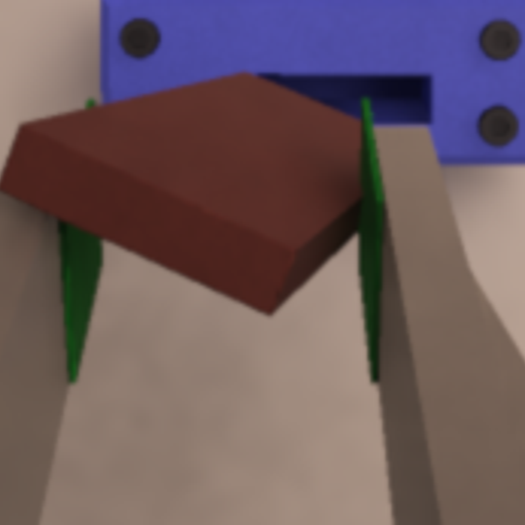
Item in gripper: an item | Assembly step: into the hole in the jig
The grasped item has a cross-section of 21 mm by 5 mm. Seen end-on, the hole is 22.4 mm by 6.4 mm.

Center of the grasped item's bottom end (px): [324, 129]
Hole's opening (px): [343, 98]
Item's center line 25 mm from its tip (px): [270, 155]
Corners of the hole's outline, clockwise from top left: [255, 73], [432, 74], [431, 124], [255, 122]
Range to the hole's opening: 18.3 cm
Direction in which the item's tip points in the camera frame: [0.23, -0.08, 0.97]
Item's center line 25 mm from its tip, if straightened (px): [319, 170]
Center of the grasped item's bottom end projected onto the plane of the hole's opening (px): [328, 97]

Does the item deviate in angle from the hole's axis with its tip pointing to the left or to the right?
Right

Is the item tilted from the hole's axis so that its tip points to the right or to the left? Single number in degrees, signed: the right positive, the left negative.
10

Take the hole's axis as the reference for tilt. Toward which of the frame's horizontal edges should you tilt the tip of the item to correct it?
Toward the top edge

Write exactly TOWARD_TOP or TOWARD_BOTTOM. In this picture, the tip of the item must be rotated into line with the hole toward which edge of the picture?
TOWARD_TOP

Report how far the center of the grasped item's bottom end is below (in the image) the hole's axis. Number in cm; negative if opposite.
-0.02

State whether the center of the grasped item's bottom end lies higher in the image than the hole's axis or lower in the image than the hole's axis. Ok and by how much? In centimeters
0.02 cm higher

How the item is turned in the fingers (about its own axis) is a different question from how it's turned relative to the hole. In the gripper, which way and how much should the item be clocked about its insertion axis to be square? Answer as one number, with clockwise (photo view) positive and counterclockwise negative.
-22°

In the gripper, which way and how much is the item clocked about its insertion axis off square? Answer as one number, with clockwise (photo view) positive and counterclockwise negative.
22°

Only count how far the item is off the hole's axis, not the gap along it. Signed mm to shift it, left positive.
-1.9 mm

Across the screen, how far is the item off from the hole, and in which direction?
1.9 mm to the left

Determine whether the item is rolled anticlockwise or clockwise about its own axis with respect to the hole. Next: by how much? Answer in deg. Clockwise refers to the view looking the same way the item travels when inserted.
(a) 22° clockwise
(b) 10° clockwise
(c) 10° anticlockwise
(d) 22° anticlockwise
a

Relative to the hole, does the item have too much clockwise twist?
Yes.
